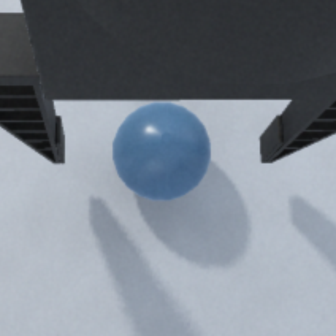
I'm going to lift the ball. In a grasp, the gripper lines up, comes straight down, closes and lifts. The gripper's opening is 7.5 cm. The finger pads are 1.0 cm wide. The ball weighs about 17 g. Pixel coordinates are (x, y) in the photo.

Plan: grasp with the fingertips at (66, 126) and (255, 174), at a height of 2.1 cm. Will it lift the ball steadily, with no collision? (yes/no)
yes
